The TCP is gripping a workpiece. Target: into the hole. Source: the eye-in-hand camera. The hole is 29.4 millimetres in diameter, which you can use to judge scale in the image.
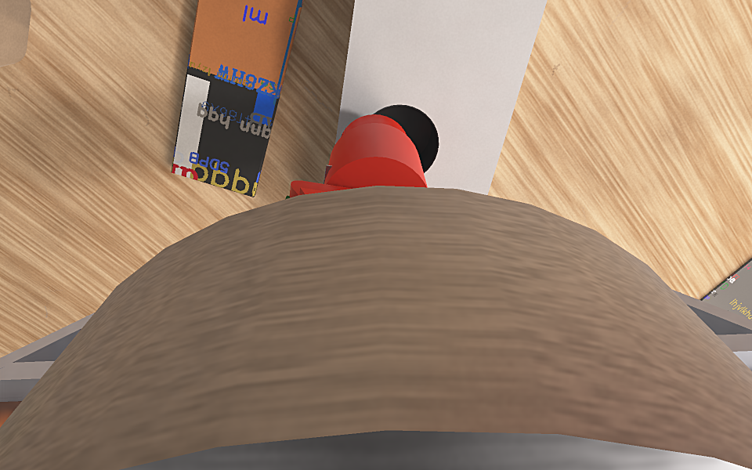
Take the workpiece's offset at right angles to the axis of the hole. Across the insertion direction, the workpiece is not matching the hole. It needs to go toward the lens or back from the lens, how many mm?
Back from the lens, 2 mm.
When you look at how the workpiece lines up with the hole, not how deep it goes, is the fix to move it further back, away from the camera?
Yes
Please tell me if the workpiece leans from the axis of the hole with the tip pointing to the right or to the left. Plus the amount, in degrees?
0 degrees
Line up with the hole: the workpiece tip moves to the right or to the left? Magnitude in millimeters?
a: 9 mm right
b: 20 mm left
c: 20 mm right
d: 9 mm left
a
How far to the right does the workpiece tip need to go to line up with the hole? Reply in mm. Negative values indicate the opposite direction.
9
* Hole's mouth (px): [398, 145]
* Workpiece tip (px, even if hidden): [374, 148]
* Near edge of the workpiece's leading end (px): [370, 115]
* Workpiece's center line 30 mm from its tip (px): [374, 179]
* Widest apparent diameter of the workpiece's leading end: 67 px
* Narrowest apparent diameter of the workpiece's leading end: 64 px
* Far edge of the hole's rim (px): [401, 181]
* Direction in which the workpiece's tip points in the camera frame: [-0.01, -0.47, 0.88]
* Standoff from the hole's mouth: 7 mm
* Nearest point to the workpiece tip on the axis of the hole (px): [399, 151]
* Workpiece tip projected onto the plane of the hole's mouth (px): [373, 142]
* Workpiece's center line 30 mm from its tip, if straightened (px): [374, 178]
